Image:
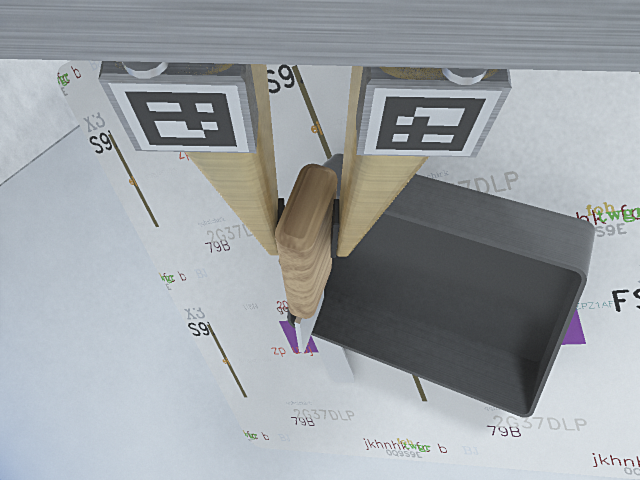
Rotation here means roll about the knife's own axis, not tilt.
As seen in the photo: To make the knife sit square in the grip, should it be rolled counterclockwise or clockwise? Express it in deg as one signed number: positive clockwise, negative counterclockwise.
-19
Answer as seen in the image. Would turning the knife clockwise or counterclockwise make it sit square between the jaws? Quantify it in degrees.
counterclockwise, 19°
